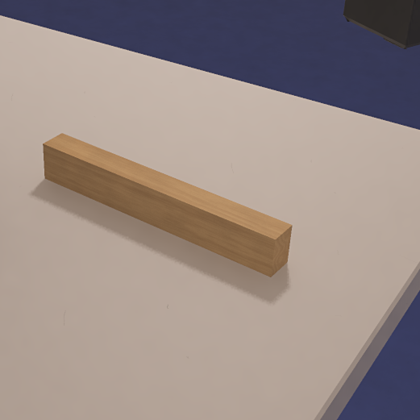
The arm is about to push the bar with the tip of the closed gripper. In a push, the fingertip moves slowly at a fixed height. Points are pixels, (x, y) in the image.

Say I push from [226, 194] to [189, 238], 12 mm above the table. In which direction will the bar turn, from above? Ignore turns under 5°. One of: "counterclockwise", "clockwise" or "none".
clockwise
